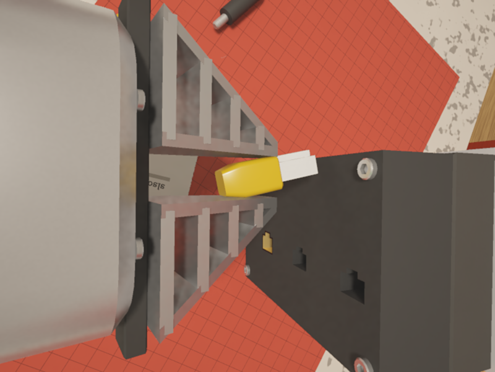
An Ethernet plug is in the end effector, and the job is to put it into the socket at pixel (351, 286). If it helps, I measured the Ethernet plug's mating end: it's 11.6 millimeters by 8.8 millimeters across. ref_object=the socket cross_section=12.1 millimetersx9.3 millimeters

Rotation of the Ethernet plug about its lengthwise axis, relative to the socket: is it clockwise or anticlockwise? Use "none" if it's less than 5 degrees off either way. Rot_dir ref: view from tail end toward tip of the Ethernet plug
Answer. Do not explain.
none
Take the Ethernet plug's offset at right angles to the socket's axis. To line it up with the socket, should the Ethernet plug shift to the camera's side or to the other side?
the camera's side
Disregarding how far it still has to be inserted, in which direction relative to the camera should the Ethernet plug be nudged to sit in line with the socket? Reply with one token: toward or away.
toward
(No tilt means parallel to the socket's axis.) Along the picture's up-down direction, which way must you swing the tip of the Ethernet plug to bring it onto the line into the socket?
Downward
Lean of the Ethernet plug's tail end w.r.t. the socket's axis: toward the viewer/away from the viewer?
away
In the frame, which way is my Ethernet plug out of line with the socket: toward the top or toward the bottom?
top
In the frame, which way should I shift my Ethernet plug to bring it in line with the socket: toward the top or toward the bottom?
bottom
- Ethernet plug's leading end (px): (308, 164)
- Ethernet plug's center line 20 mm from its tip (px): (260, 175)
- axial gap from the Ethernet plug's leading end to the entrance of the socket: 7 mm
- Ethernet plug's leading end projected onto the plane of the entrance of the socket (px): (323, 165)
